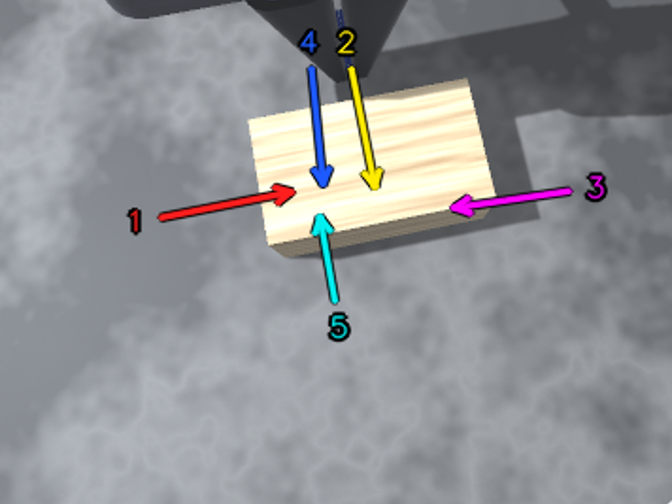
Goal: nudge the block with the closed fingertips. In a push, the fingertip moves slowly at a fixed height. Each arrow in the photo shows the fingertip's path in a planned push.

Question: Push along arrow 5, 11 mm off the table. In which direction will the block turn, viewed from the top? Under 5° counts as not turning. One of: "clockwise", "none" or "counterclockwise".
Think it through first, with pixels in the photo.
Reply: The push goes from [334, 300] to [319, 217].
In the photo, it goes mostly up.
The center of mass is at [372, 171]. Projected to the push's height, it's at [373, 176].
The push's line passes left of the center of mass.
Pushing up, left of the center of mass, turns it clockwise.
Answer: clockwise
